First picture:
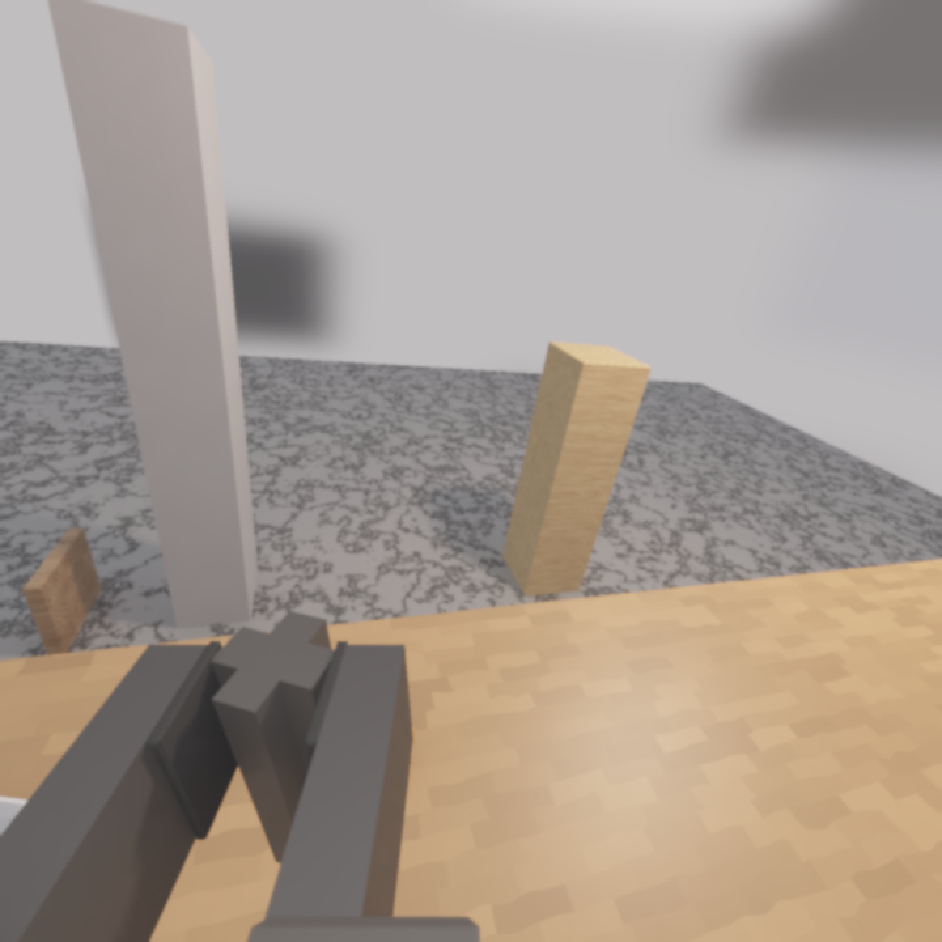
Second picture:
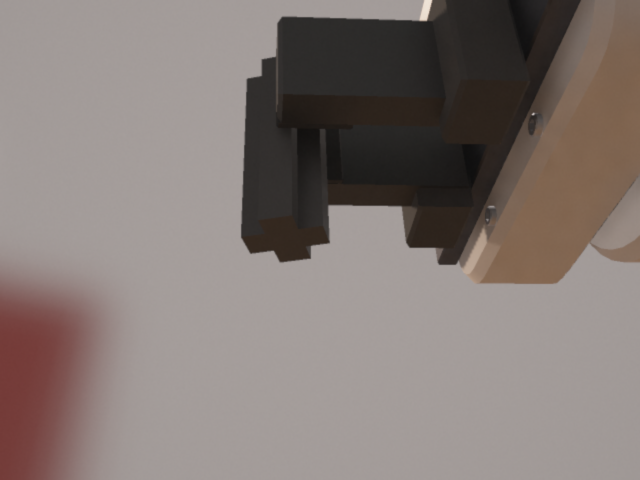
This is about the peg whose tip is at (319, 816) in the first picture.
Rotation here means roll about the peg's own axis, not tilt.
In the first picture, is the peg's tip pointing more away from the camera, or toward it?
away
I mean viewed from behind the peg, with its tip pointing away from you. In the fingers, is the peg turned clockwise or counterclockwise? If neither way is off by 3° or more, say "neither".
clockwise
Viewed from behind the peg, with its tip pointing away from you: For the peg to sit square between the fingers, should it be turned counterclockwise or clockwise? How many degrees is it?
counterclockwise, 16°
